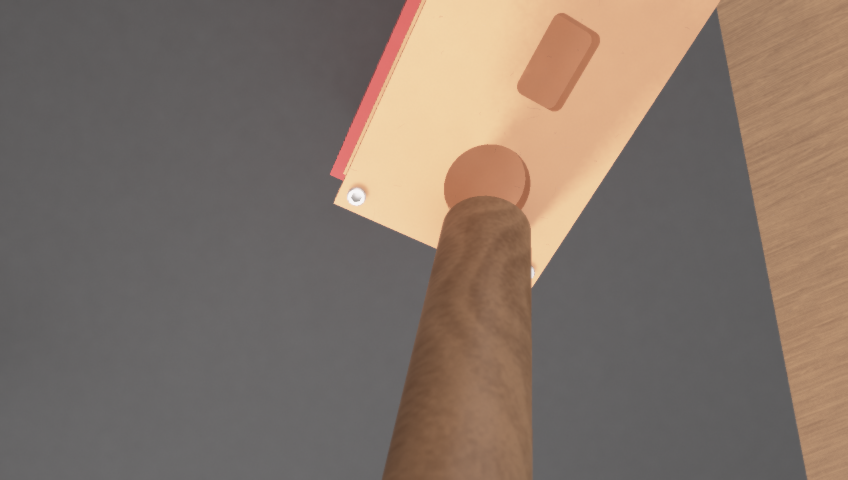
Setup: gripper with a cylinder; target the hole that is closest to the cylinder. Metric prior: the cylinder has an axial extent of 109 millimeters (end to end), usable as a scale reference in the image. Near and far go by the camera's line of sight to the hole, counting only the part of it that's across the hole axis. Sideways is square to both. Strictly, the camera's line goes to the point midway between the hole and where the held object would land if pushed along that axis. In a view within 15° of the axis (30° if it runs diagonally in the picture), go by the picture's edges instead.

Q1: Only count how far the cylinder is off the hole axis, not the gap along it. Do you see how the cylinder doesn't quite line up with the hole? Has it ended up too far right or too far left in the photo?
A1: It's ended up too far left.
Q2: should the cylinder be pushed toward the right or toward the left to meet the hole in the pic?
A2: toward the right
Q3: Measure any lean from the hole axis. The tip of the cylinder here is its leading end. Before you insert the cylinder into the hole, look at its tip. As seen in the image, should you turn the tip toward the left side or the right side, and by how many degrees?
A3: The left side, 20 degrees
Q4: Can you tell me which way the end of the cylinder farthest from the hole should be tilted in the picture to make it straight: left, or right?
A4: Right
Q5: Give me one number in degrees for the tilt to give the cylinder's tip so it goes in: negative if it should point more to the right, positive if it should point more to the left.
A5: +20°
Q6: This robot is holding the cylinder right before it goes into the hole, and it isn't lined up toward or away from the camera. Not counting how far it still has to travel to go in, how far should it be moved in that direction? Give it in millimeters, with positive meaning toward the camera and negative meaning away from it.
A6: +10 mm
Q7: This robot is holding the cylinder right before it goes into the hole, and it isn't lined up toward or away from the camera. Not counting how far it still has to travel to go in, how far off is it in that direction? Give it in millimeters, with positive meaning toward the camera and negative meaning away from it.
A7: -10 mm
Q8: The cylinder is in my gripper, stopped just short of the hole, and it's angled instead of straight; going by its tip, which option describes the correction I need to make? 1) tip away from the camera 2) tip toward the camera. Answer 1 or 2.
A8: 1
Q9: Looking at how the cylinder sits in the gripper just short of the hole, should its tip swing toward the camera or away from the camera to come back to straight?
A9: Its tip should swing 6° away from the camera.
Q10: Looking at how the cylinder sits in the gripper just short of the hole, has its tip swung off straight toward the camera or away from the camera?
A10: Its tip has swung 6° toward the camera.
